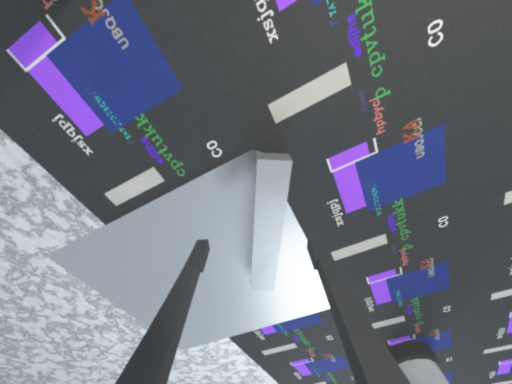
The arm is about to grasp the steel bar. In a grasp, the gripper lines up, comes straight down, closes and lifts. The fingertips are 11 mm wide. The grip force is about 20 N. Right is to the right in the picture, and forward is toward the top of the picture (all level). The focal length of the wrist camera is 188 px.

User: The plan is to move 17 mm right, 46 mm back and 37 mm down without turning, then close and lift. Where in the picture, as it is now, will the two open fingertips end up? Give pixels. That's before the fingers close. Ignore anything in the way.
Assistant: (237, 251) and (308, 250)

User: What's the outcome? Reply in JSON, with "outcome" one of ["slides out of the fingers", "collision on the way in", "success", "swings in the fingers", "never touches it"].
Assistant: {"outcome": "never touches it"}

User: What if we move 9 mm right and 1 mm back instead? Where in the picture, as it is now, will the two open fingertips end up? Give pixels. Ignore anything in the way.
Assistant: (221, 245) and (318, 243)

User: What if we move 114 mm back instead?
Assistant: (221, 325) and (293, 324)

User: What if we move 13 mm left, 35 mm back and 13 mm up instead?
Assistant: (195, 288) and (289, 287)

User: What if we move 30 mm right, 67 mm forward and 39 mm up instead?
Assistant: (243, 188) and (423, 184)
